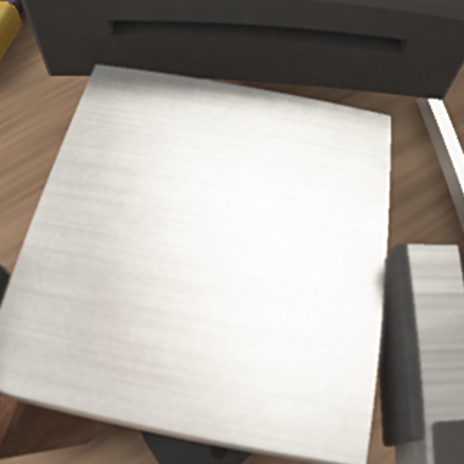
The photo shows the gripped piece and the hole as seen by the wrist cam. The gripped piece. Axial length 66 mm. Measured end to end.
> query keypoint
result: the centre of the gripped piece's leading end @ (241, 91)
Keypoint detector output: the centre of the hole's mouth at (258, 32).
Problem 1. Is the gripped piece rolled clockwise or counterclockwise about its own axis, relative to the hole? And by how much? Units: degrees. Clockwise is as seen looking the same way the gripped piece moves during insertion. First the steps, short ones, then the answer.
Across its leading end, its midline runs from (97, 70) to (388, 121)
Matched to the hole, that would run from (97, 72) to (389, 118)
So it's rolled about 1° clockwise
Final answer: clockwise, 1 degree
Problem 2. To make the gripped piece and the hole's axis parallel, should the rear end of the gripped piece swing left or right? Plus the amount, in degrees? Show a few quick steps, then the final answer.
Leading end at (241, 91)
50 mm back along its center line: (188, 330)
If it were straight, that would be at (228, 347)
The difference has a component of 39.0 px left
At about 6.38 px/mm, that's 39.0 / 6.38 = 6.1 mm
Its rear end leans asin(6.1 / 50) = 7° that way, so its leading end points right
Final answer: right, 7 degrees
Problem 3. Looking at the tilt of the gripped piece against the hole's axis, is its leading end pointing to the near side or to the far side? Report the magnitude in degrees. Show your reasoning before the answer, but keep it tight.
If it were straight, the gripped piece would be seen about 53° from end-on
It's seen about 46° from end-on
Its rear end leans 53 - 46 = 7° to the near side, so its leading end points to the far side
Final answer: far side, 7 degrees
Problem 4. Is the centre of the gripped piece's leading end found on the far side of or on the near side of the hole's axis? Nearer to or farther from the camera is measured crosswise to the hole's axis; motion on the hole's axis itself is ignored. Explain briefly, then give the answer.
Leading end at (241, 91), hole at (258, 32)
Gap along the axis ≈ 11.2 mm
Pushed straight in, it lands at (243, 48)
Its miss has a component of 16.4 px to the far side
Scale that way ≈ 3.23 px/mm
Offset = 16.4 / 3.23 = 5.1 mm
Final answer: far side
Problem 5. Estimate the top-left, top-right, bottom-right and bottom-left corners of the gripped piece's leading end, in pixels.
(96, 64), (390, 115), (386, 126), (98, 76)
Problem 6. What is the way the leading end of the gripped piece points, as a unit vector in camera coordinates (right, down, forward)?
[0.20, -0.89, 0.41]
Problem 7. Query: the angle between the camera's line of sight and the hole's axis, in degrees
48 degrees
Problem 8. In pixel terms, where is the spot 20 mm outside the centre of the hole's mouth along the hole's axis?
(256, 114)
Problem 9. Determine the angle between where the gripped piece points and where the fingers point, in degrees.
14 degrees
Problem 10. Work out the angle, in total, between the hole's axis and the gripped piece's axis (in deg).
10 degrees
